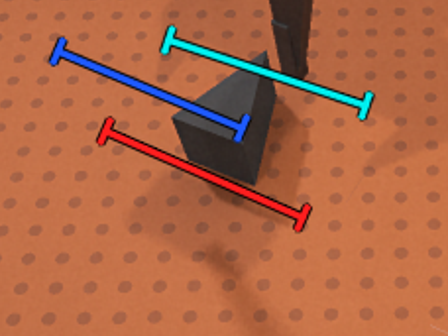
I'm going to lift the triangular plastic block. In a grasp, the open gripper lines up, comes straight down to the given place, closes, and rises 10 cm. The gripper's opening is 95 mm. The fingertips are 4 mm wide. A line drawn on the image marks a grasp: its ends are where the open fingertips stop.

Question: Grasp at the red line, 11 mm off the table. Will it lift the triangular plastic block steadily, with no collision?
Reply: No.
